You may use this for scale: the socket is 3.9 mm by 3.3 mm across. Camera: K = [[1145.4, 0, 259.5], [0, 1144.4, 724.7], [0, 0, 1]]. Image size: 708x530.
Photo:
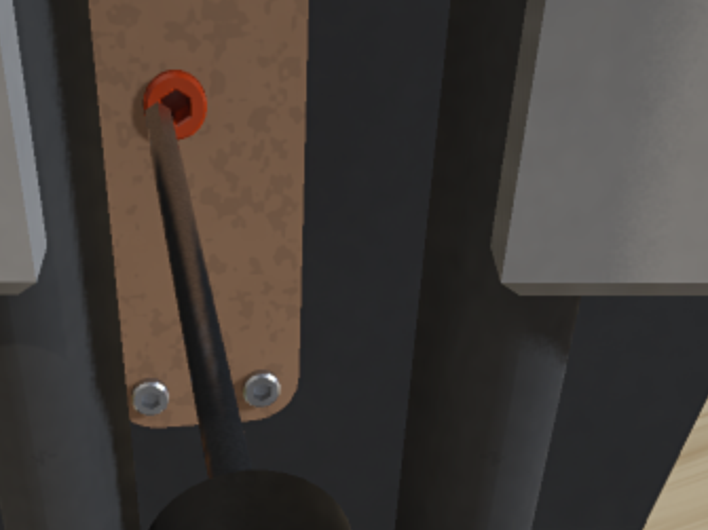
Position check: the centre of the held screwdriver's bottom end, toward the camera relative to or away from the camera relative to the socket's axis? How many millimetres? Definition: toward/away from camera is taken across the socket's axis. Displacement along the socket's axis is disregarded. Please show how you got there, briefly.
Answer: Tip at (158, 116), socket at (175, 108)
Gap along the axis ≈ 5.3 mm
Pushed straight in, it lands at (154, 99)
Its miss has a component of 13.5 px toward the camera
Scale that way ≈ 9.25 px/mm
Offset = 13.5 / 9.25 = 1.5 mm
Answer: 1.5 mm toward

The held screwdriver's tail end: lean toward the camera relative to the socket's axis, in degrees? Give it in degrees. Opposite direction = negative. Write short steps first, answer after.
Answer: If it were straight, the held screwdriver would be seen about 20° from end-on
It's seen about 20° from end-on
Its tail end leans 20 - 20 = 0°
Answer: 0

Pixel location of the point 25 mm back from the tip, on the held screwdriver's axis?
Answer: (177, 212)

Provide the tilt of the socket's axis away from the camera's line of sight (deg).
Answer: 20

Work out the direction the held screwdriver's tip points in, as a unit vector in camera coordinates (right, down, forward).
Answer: [-0.14, -0.73, 0.67]

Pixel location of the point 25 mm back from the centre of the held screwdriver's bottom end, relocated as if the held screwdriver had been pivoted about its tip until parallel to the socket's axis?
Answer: (177, 212)

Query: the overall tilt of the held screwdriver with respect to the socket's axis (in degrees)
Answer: 0
